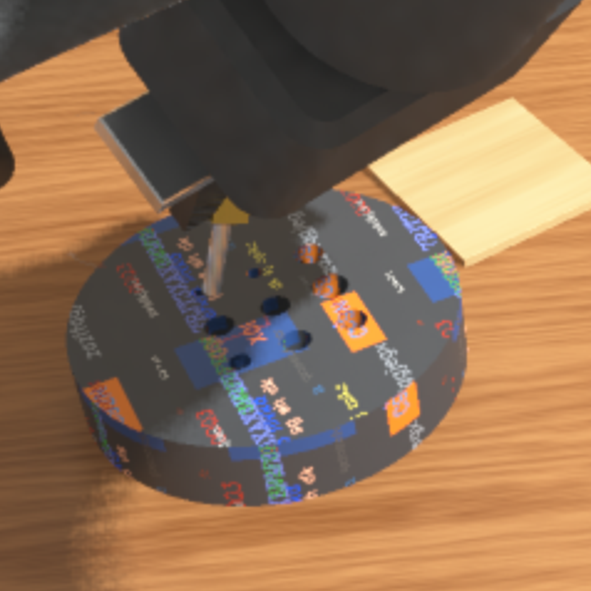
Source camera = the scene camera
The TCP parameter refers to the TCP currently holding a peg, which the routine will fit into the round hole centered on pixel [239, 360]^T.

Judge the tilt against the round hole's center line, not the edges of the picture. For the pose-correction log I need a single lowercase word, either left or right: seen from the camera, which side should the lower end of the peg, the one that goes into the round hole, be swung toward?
right

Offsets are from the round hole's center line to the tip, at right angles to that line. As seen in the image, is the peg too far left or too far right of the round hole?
Too far left

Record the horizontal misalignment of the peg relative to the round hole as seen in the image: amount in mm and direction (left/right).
3.4 mm left

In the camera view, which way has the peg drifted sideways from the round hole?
To the left

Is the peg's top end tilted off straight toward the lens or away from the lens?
Away from the lens, 9 degrees.

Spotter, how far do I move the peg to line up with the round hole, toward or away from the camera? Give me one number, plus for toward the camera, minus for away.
+6.9 mm

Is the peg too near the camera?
No
